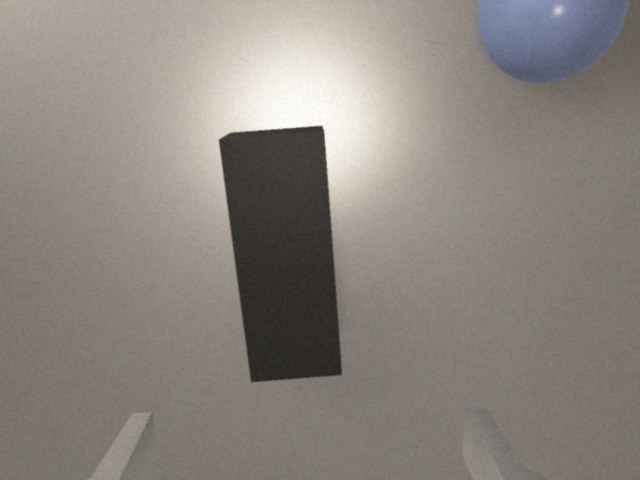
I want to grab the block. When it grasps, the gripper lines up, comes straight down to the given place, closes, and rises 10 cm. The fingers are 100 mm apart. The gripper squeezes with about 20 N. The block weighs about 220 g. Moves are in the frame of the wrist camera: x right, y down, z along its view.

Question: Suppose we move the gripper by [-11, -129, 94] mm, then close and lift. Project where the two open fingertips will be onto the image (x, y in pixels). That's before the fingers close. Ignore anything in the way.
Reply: [193, 111] and [389, 111]

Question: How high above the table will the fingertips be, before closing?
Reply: 12 mm

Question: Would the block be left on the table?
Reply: Yes.
